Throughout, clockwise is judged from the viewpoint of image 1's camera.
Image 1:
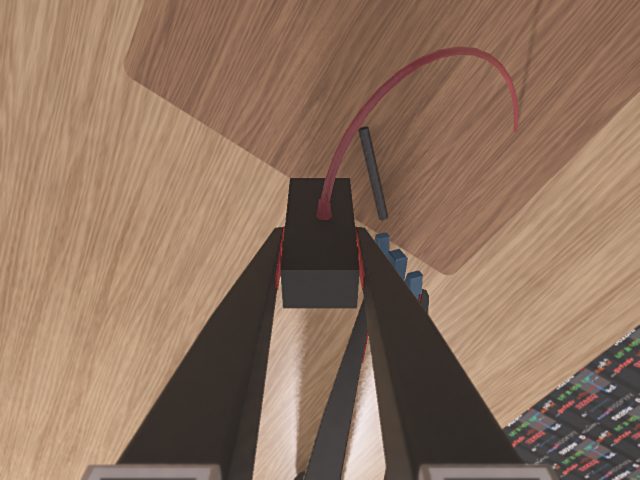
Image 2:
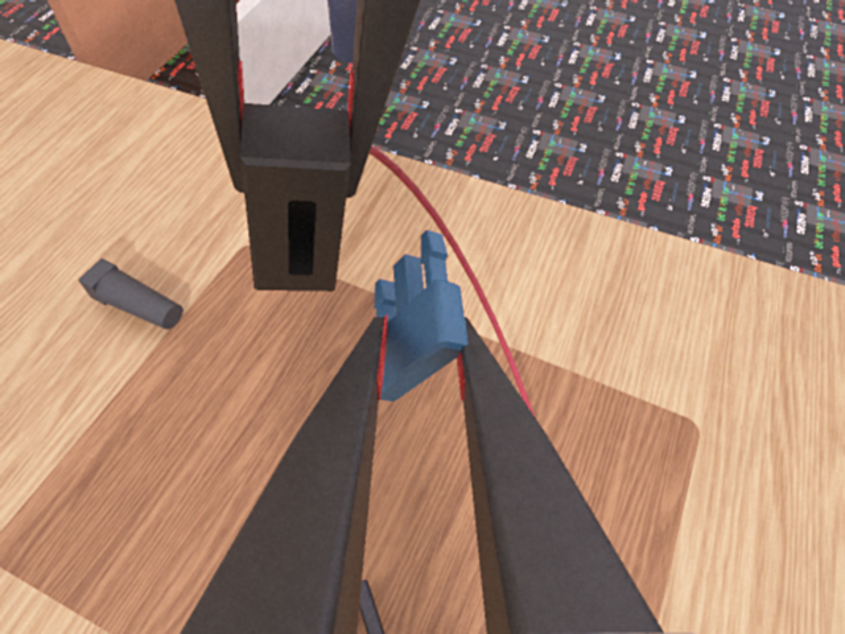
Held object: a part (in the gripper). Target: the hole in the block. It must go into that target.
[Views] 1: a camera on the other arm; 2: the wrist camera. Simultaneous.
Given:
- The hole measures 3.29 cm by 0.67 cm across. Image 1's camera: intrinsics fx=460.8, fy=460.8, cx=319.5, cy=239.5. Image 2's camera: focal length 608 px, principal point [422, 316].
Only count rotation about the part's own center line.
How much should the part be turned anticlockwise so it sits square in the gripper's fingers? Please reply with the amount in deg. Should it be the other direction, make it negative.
-31.5
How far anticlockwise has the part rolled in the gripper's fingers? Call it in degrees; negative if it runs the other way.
+31.5
